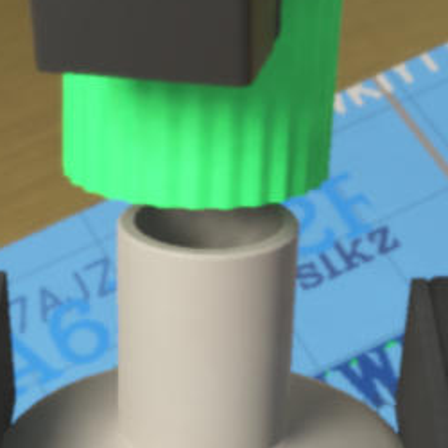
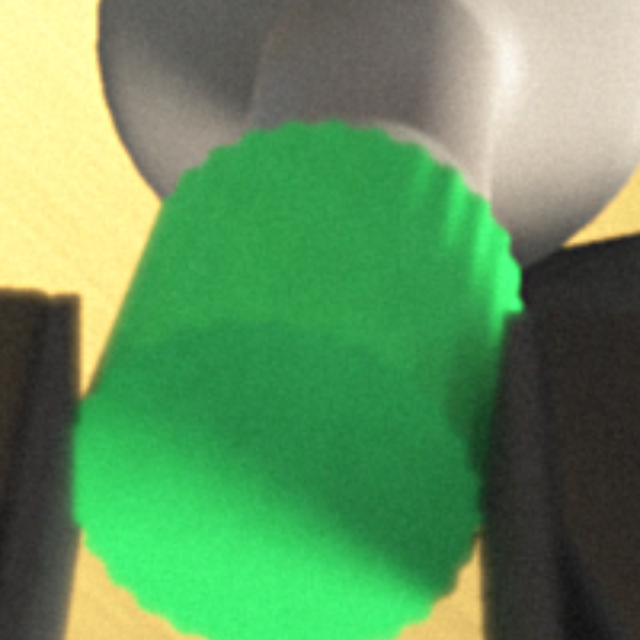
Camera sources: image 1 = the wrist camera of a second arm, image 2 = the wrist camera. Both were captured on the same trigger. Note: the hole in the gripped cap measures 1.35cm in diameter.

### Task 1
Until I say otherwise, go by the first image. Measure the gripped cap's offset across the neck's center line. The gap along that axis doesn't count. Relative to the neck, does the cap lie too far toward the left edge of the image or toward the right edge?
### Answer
It lies too far toward the left edge.
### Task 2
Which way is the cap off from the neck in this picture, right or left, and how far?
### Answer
Left, 1.0 mm
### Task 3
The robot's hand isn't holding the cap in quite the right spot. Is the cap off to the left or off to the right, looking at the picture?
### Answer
It's off to the left.
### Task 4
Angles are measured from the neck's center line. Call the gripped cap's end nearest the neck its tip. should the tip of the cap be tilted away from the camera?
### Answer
yes
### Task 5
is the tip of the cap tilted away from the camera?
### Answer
no
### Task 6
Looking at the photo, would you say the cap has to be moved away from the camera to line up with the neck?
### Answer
No
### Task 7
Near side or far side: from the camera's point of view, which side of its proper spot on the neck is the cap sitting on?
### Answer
Far side
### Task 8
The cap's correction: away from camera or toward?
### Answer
Toward the camera.
